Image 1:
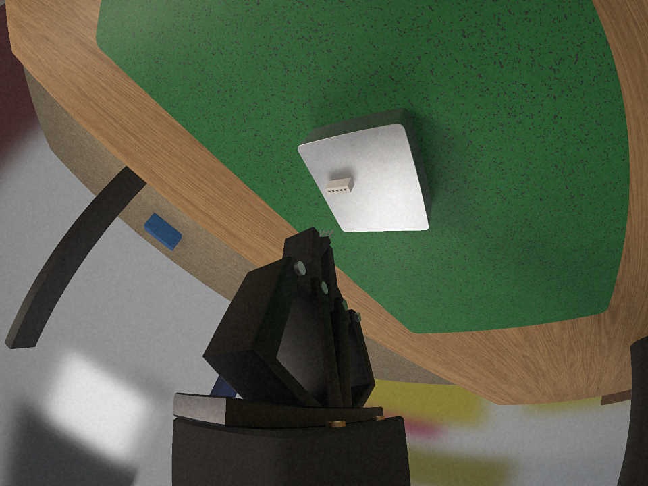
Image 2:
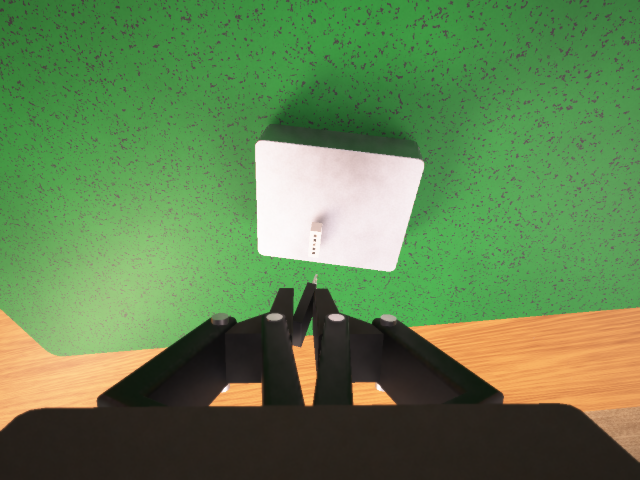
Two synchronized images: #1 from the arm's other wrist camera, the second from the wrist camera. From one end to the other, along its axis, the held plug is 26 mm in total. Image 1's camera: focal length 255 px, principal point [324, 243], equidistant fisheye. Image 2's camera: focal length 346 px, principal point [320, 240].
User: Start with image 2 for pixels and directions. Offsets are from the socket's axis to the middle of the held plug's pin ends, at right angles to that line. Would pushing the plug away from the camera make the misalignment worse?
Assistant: No

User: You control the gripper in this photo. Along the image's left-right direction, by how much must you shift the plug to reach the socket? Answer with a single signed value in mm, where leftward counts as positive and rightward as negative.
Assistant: +3.6 mm

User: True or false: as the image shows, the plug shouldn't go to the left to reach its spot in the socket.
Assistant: False

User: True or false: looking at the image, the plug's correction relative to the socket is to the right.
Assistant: False

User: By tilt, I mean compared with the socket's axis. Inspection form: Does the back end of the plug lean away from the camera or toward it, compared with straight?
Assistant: The back end leans 3° away from the camera.

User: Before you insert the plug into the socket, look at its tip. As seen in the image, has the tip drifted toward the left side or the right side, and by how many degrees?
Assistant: The right side, 9 degrees

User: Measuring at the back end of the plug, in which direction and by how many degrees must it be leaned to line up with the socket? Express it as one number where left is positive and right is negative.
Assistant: -9°
